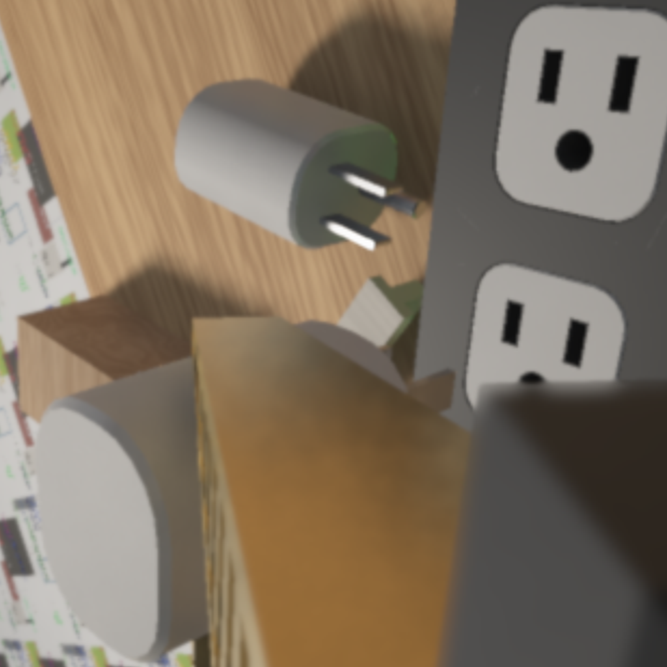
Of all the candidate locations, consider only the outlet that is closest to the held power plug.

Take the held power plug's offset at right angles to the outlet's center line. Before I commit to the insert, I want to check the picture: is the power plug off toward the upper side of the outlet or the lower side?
It's off toward the upper side in the picture.
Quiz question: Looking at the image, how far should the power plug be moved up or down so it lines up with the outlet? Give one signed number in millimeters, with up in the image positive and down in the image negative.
-0.8 mm
